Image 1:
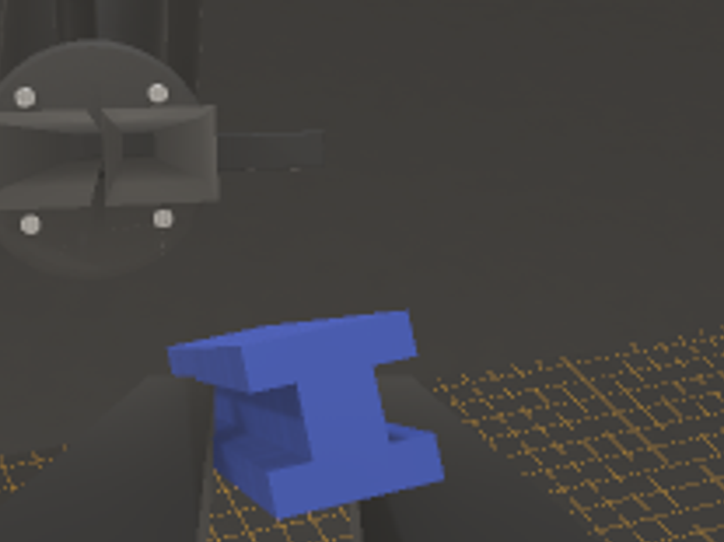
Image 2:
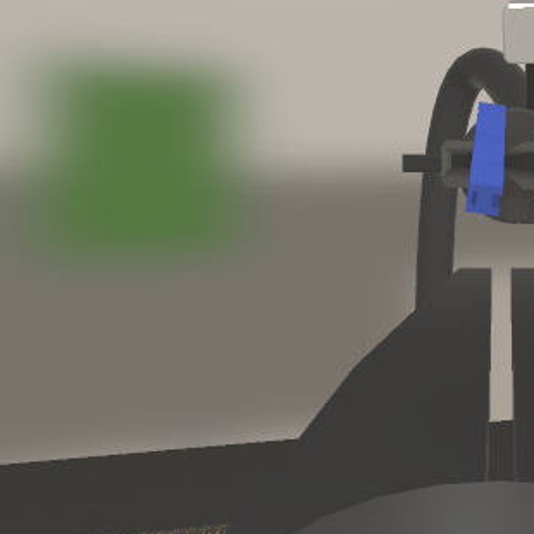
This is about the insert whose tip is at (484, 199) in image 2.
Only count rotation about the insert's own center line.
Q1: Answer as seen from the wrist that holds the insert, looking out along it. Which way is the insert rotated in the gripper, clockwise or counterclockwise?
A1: counterclockwise
